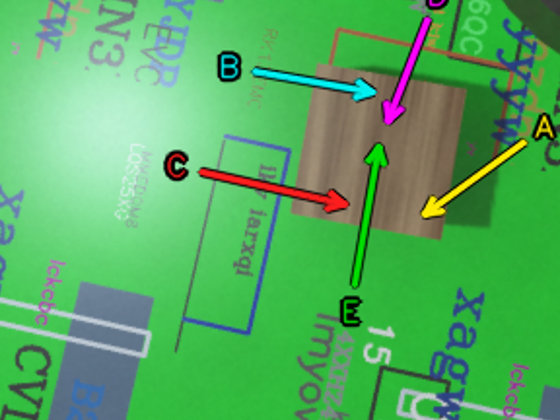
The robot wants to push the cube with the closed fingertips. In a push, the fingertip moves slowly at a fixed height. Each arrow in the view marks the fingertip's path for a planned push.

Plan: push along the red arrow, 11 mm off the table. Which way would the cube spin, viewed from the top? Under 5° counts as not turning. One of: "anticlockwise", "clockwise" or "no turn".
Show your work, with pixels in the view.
The push goes from [202, 172] to [344, 204].
In the view, it goes mostly right.
The center of mass is at [378, 148].
The push's line passes below the center of mass.
Pushing right, below the center of mass, turns it counterclockwise.
Answer: anticlockwise
